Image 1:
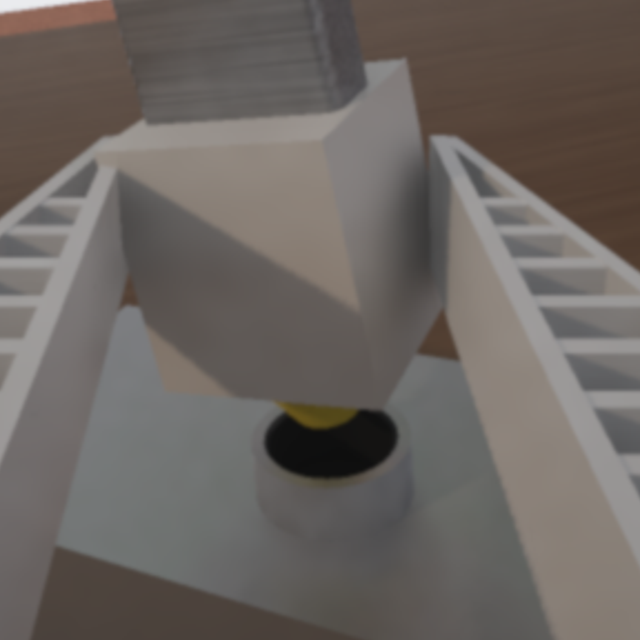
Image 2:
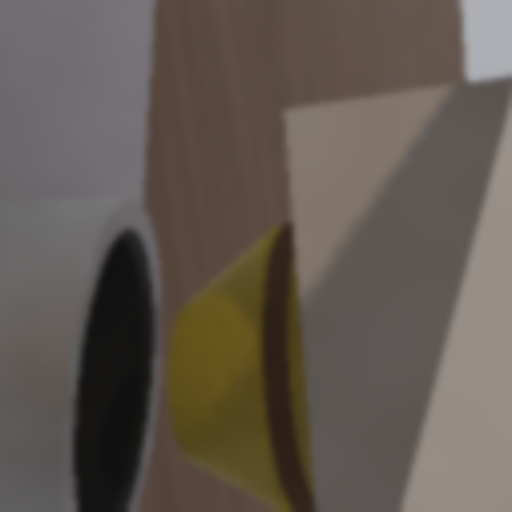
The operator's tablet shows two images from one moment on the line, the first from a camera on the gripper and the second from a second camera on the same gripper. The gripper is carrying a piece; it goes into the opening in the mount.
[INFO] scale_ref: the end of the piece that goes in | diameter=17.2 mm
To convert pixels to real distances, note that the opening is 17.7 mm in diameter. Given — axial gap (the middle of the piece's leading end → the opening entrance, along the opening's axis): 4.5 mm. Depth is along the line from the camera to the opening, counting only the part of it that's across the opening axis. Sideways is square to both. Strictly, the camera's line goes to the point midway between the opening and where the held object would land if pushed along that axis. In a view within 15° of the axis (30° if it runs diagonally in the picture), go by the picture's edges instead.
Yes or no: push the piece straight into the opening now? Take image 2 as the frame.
No. Swing the piece's tail end 7 deg down in the image and 4 deg farther from the camera, pivoting on its tip. Then slide it straight in.
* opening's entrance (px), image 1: (330, 436)
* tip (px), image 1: (328, 408)
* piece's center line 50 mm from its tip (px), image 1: (245, 66)
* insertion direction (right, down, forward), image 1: [0.09, 0.94, 0.32]
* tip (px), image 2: (188, 381)
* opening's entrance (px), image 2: (117, 385)
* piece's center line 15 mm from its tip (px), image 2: (419, 346)
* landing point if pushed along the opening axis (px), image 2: (117, 383)
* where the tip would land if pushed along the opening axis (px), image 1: (330, 435)

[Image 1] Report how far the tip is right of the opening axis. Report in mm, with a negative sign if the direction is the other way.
0.0
